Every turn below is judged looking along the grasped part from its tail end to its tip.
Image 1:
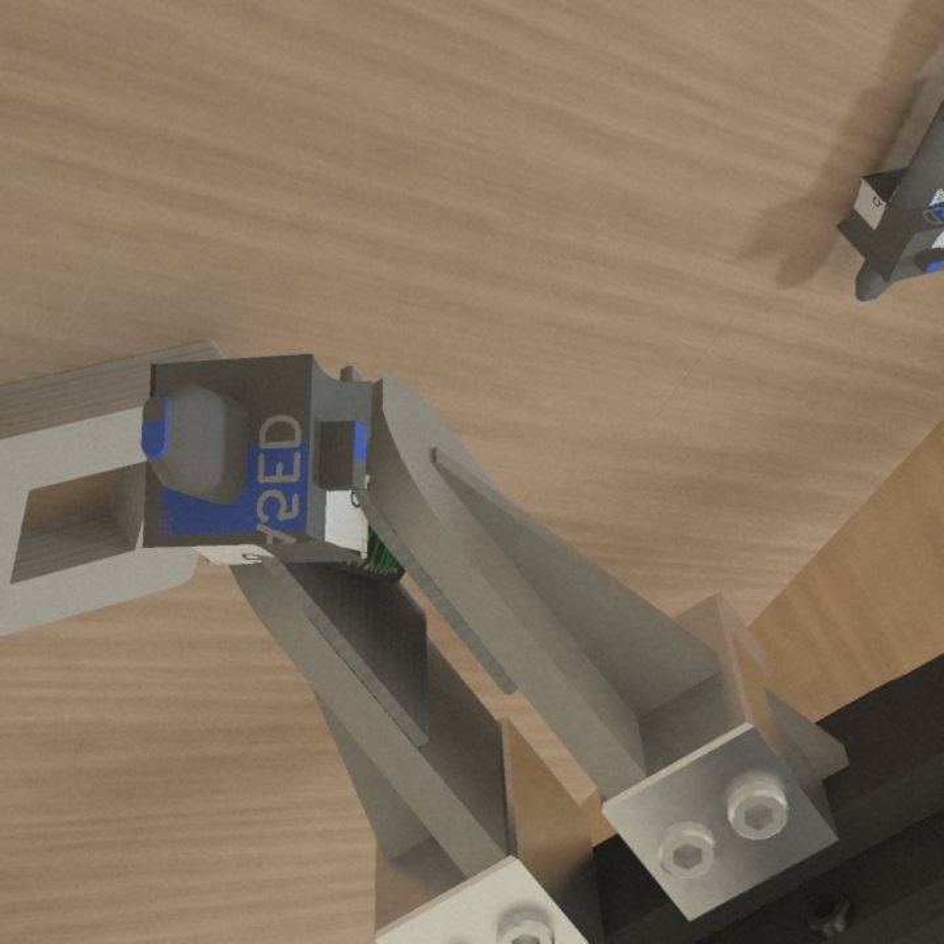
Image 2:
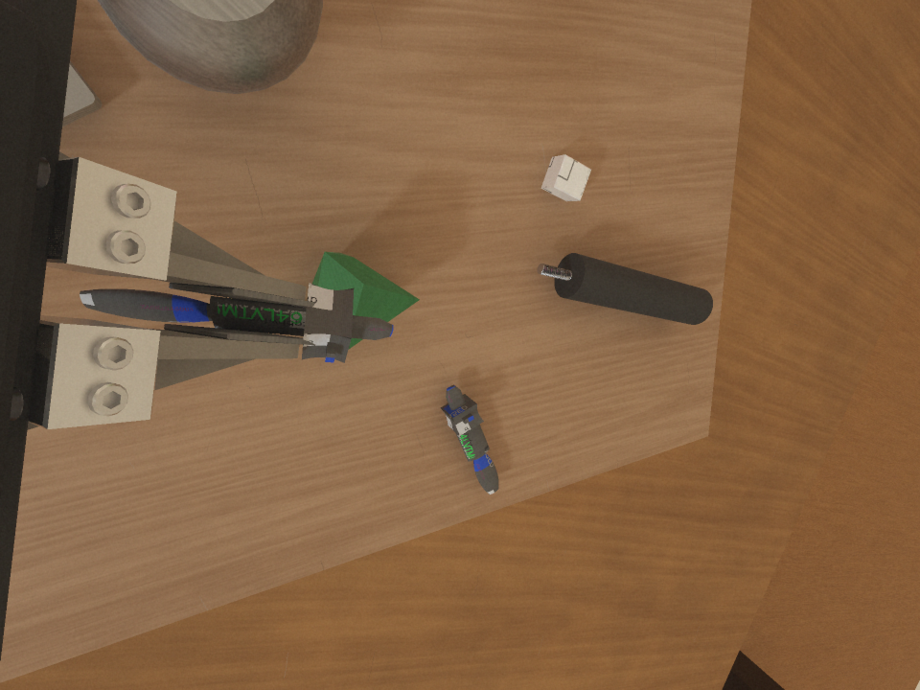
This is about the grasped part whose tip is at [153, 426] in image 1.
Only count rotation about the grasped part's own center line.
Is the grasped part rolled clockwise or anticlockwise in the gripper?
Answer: Anticlockwise
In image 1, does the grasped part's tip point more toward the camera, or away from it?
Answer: Toward
